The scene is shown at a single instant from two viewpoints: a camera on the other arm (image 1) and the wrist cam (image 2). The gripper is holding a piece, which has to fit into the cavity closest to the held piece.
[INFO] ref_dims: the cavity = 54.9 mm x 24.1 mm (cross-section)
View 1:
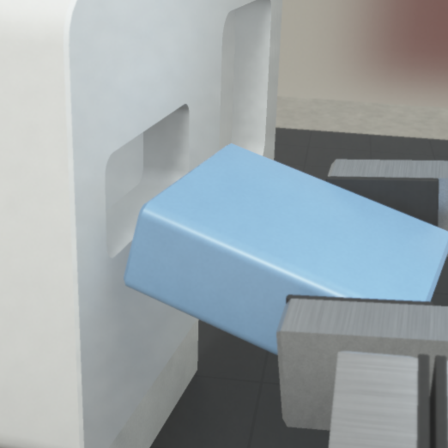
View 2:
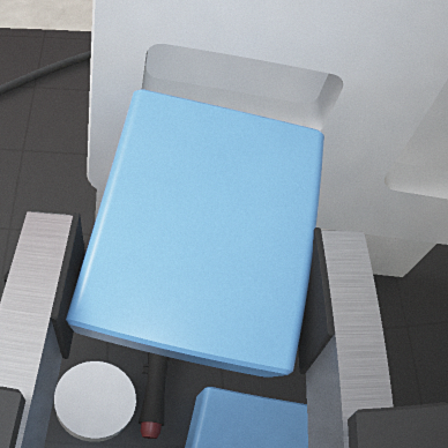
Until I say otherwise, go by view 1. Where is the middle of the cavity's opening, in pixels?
(152, 173)
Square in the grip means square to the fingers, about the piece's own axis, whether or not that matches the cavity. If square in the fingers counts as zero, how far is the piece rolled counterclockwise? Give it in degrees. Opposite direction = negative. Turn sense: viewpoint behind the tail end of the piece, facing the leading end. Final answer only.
-4
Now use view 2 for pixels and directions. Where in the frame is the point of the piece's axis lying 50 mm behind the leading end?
(187, 307)
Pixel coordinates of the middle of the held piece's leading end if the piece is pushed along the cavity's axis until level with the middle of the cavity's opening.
(225, 106)
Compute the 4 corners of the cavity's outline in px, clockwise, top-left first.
(147, 41), (347, 77), (318, 136), (139, 106)
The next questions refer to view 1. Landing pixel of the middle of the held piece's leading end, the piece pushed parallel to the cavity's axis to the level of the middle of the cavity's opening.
(148, 202)
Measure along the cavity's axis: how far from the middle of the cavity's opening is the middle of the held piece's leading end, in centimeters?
0.82 cm
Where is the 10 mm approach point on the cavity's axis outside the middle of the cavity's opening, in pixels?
(191, 178)
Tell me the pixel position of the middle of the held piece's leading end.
(180, 207)
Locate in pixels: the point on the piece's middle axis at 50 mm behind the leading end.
(374, 290)
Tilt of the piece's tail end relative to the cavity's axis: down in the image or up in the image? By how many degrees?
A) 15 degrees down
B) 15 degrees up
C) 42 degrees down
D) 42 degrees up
A
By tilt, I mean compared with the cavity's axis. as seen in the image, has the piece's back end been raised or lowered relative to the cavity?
it's been lowered.
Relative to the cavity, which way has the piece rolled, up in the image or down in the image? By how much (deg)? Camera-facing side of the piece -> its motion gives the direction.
Down, 1 degree
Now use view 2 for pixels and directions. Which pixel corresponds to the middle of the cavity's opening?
(241, 91)
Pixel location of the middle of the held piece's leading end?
(225, 127)
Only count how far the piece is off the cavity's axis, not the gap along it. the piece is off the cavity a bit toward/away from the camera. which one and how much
away, 5.5 mm
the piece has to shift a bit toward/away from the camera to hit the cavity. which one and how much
toward, 5.5 mm
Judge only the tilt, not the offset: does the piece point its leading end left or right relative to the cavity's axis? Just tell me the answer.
Right
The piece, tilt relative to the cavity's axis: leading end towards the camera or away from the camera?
Towards
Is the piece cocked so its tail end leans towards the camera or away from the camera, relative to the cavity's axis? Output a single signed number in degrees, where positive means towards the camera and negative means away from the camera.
-13
